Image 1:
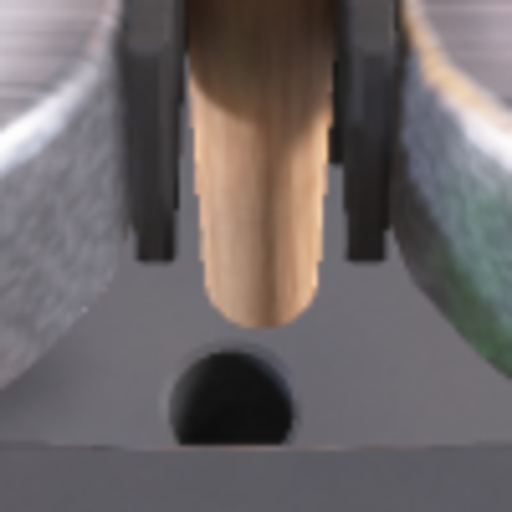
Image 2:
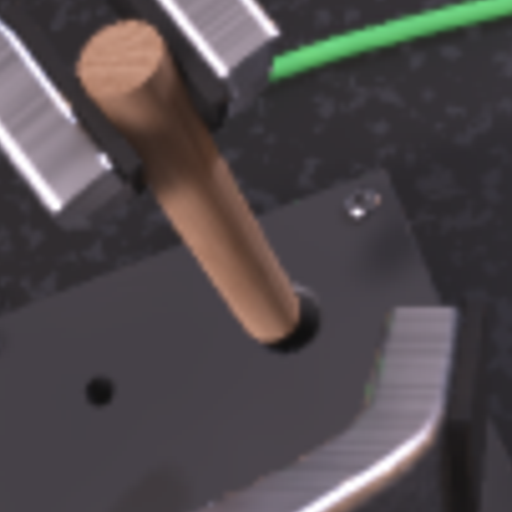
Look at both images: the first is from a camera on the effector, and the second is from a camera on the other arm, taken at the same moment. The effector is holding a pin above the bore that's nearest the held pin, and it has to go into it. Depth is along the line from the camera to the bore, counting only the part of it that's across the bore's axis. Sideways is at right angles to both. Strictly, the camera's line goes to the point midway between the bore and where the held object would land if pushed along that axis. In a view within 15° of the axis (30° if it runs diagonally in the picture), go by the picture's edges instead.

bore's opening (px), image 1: [230, 408]
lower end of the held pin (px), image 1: [261, 275]
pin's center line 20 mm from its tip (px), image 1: [261, 178]
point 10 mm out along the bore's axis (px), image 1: [222, 374]
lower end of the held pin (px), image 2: [270, 311]
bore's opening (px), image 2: [287, 319]
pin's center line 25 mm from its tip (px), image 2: [218, 226]
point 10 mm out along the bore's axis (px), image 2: [273, 289]
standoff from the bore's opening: 16.4 mm
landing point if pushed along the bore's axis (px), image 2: [294, 359]
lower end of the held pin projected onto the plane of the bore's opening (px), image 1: [270, 338]

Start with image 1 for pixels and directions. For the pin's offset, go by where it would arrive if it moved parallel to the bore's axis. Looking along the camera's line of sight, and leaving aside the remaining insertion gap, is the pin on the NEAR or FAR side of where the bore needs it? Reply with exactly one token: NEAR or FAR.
FAR

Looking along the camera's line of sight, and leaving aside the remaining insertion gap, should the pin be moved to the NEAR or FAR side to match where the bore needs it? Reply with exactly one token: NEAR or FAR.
NEAR

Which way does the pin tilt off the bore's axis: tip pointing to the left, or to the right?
left

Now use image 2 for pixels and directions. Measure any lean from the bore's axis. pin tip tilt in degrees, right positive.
3

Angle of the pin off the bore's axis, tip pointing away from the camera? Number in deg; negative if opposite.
1
